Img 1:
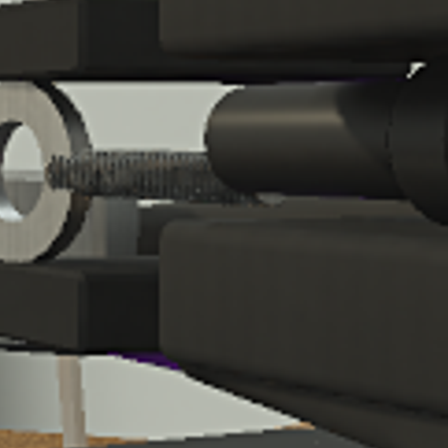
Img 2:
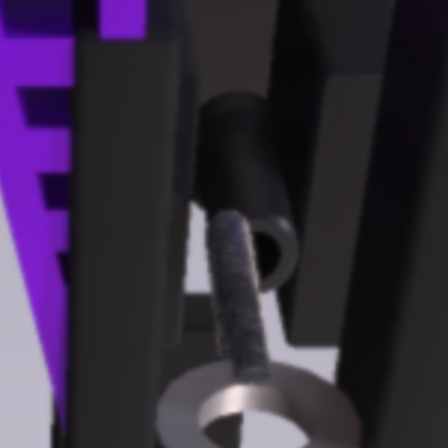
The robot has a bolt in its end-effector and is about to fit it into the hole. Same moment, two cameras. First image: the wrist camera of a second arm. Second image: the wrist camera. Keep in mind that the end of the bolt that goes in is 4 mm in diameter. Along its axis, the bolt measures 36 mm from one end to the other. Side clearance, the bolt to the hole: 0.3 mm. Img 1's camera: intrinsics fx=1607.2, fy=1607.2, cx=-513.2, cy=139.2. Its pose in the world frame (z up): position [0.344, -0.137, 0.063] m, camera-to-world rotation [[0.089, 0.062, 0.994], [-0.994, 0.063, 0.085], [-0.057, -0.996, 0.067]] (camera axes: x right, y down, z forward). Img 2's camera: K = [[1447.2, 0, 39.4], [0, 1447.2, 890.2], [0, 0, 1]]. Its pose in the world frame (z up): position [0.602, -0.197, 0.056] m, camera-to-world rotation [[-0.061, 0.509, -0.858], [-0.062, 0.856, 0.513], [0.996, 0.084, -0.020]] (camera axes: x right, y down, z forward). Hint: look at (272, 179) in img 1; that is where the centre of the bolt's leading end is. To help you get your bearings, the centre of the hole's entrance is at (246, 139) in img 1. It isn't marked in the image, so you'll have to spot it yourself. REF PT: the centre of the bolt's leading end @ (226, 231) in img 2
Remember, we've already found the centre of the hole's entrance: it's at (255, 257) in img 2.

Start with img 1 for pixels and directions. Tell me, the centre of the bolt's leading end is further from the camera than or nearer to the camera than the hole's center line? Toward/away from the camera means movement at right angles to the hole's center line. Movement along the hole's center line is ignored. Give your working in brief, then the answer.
Tip at (272, 179), hole at (246, 139)
Gap along the axis ≈ 0.3 mm
Pushed straight in, it lands at (276, 179)
Its miss has a component of 29.9 px further from the camera
Scale that way ≈ 12.03 px/mm
Offset = 29.9 / 12.03 = 2.5 mm
Final answer: Further

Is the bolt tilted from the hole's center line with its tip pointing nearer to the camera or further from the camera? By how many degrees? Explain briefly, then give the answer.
Tip at (272, 179)
20 mm back along its center line: (82, 173)
If it were straight, that would be at (100, 173)
The difference has a component of 18.9 px nearer to the camera
At about 10.56 px/mm, that's 18.9 / 10.56 = 1.8 mm
Its tail end leans asin(1.8 / 20) = 5° that way, so its tip points further from the camera
Final answer: Further, 5°
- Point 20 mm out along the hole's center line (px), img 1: (77, 139)
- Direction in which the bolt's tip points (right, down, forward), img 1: [0.33, 0.00, -0.94]
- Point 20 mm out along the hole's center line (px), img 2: (279, 378)
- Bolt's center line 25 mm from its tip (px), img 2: (251, 411)
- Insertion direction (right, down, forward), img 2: [0.00, -0.76, 0.64]
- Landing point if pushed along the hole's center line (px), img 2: (225, 229)
